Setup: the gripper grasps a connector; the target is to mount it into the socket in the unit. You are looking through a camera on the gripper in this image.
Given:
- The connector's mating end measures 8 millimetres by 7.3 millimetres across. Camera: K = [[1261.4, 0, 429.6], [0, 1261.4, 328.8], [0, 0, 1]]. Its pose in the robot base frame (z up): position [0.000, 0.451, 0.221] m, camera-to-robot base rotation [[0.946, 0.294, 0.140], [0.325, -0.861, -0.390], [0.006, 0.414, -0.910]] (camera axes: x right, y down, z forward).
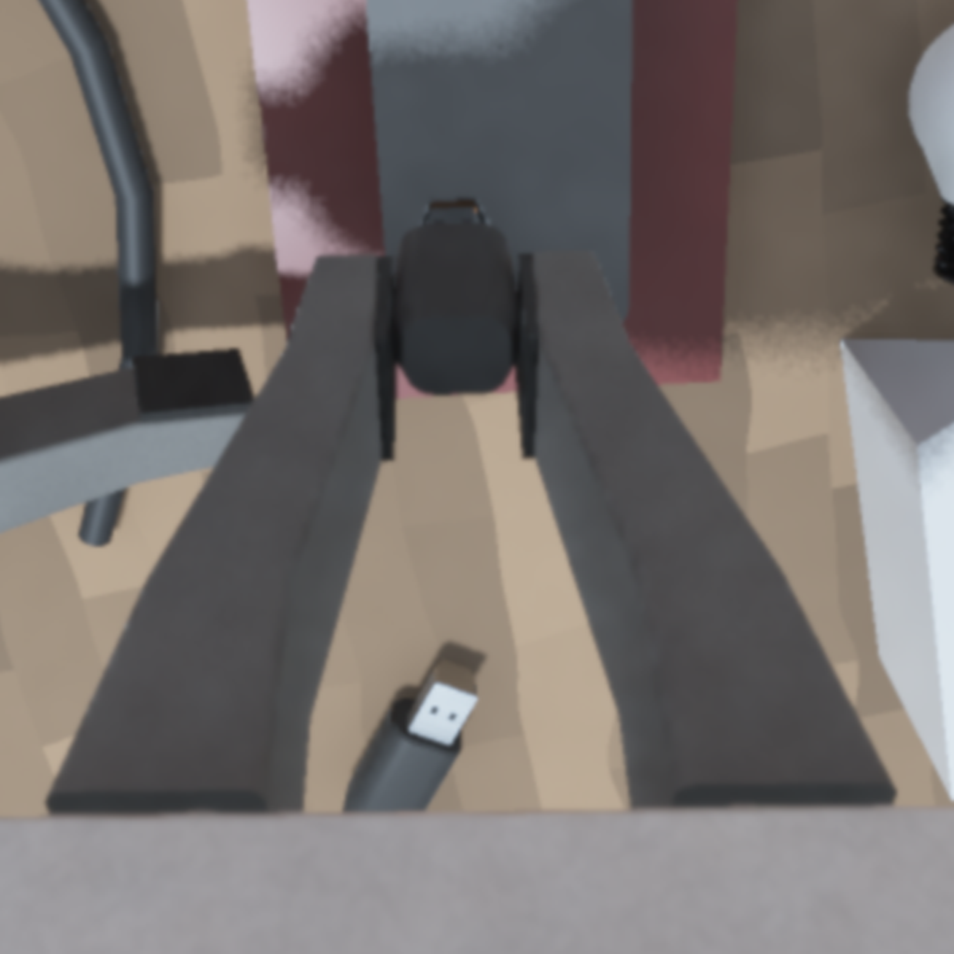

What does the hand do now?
Roll the connector 2° anticlockwise, as seen from its back end. Then guide it straight in.
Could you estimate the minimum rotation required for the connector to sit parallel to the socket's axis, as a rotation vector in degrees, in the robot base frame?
[1, 1, 0]
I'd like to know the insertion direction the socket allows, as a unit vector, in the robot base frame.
[0.00, 0.00, -1.00]
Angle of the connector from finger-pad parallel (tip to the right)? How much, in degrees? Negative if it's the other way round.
0
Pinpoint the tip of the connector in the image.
(452,233)
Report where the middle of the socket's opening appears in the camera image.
(454,228)
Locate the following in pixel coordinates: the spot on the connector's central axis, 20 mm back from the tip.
(454,288)
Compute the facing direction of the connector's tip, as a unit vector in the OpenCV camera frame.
[0.01, -0.40, 0.92]
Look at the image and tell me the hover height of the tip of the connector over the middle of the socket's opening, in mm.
1.8
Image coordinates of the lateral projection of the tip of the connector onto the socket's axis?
(454,232)
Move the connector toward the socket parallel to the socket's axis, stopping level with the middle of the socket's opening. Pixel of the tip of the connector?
(452,229)
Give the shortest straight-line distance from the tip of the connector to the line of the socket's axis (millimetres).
0.3
